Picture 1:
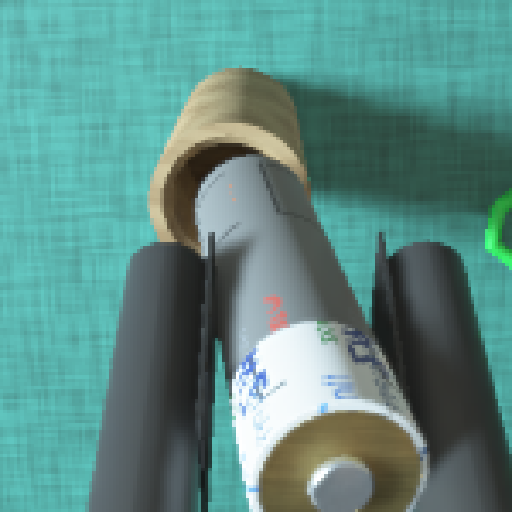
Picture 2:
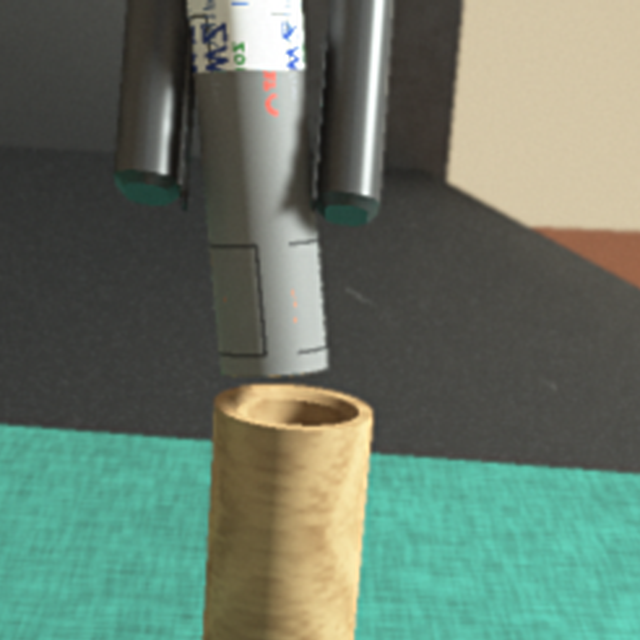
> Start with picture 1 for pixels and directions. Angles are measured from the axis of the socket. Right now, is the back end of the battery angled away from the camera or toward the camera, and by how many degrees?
Away from the camera, 7 degrees
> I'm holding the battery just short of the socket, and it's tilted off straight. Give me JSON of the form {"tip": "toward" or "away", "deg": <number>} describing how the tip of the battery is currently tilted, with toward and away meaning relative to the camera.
{"tip": "toward", "deg": 7}
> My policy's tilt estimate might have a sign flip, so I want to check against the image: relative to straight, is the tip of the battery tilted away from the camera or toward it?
The tip is tilted toward the camera.
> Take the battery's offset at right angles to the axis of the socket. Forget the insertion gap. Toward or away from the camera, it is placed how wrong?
Too much toward the camera
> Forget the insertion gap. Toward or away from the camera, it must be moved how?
Away from the camera
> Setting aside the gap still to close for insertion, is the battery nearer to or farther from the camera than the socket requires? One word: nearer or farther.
nearer
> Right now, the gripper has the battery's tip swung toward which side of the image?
Left
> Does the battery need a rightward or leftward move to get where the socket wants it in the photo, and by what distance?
Leftward, 3.6 mm
